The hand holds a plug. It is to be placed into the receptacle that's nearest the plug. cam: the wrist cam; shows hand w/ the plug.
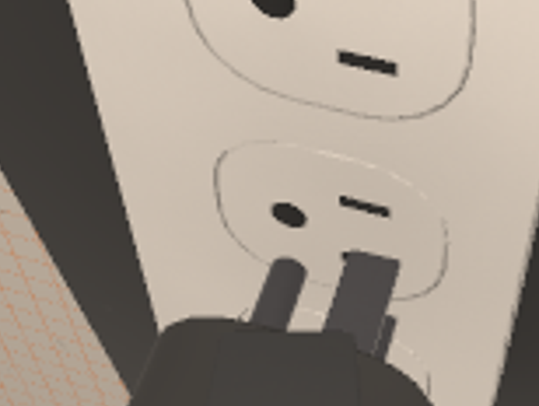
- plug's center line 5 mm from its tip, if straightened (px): (322, 308)
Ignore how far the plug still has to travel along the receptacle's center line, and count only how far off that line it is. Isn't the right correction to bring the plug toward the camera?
No
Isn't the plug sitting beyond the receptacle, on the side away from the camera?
No
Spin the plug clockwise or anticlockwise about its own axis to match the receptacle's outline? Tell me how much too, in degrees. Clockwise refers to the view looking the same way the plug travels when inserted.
0 degrees
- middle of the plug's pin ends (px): (335, 276)
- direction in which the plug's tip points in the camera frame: [0.27, -0.76, 0.59]
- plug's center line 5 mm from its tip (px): (324, 309)
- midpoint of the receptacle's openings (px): (328, 225)
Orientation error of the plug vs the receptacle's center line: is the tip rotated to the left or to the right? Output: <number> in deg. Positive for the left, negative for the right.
2
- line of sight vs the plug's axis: 58 degrees
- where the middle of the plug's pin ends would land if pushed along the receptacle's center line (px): (364, 205)
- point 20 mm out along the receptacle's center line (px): (278, 345)
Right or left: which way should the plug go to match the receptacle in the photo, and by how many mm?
Left, 3.3 mm
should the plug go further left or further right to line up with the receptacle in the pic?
further left
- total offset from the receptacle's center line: 0.84 cm
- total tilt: 2 degrees
